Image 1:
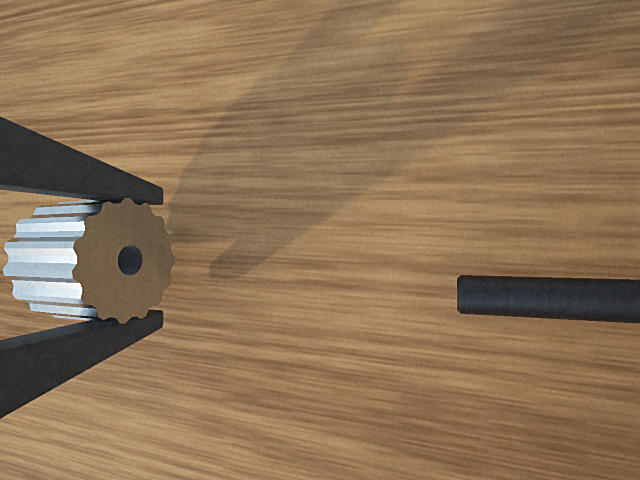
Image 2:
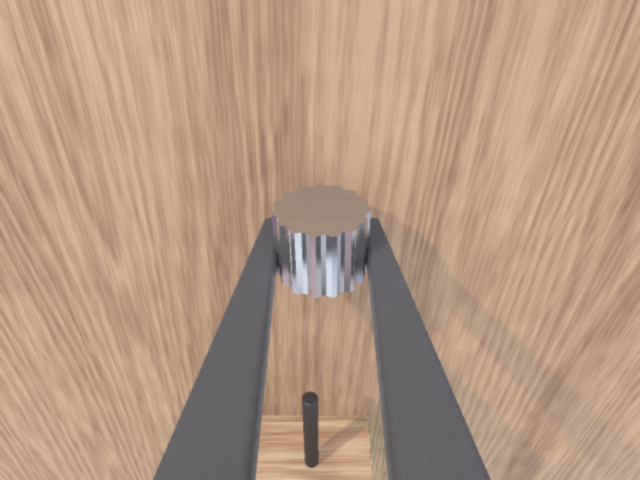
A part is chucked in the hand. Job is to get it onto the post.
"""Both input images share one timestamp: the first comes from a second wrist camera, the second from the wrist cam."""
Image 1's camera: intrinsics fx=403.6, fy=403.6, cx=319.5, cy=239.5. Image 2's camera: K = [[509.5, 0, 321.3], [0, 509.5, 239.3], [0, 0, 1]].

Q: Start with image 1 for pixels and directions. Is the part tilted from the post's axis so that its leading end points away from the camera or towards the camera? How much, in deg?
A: 4° towards
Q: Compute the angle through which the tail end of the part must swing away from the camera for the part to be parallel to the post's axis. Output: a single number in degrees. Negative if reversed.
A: -4
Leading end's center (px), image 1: (130, 260)
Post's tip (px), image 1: (457, 294)
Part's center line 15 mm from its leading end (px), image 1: (81, 259)
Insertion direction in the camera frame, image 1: [0.95, 0.00, -0.31]
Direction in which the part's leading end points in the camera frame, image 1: [0.92, -0.01, -0.38]
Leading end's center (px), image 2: (321, 267)
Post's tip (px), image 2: (310, 397)
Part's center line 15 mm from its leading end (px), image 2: (321, 225)
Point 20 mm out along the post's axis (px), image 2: (309, 365)
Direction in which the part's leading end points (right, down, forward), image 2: [0.01, 0.81, 0.59]
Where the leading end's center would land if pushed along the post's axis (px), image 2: (321, 395)
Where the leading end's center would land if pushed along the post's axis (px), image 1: (456, 266)
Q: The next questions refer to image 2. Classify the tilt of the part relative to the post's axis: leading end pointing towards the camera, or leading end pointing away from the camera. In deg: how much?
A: 4° towards
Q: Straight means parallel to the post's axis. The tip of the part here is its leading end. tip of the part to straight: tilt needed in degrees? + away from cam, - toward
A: +4°
